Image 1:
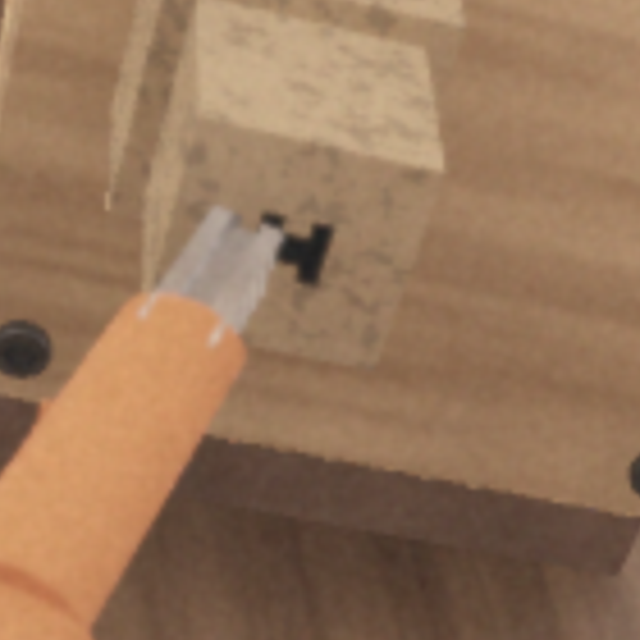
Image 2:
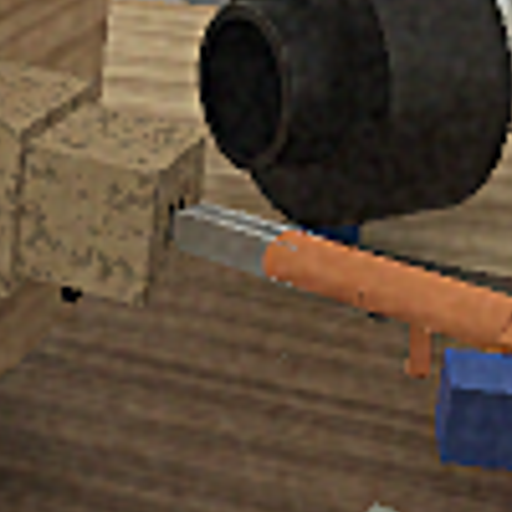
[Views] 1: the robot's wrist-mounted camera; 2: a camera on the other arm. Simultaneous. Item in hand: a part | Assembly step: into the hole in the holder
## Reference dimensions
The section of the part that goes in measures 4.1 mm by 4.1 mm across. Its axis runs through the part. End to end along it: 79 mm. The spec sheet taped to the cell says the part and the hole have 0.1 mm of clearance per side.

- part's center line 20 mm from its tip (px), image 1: (144, 396)
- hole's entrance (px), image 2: (176, 217)
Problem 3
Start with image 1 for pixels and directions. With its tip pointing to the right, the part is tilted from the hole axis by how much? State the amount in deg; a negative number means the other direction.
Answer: +15.3
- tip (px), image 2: (180, 221)
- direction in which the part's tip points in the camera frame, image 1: [0.19, -0.52, 0.83]
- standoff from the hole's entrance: 2 mm
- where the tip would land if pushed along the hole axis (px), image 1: (245, 224)
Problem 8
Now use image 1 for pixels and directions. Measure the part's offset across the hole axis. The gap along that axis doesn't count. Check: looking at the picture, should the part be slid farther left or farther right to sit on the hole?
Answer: Farther right
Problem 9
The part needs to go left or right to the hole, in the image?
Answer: Right
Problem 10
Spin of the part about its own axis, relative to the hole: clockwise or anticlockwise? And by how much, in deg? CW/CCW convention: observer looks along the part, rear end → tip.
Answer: clockwise, 1.0°
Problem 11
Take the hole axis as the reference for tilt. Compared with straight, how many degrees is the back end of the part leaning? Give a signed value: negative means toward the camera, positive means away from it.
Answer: -10.3°
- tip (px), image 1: (246, 239)
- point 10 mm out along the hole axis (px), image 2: (265, 240)
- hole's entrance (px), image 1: (290, 249)
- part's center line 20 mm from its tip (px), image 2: (338, 272)
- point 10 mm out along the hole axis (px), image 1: (296, 350)
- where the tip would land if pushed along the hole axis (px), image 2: (166, 218)
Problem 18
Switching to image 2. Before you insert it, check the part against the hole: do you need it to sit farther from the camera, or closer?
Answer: Farther
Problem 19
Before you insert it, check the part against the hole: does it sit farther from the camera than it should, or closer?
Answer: Closer
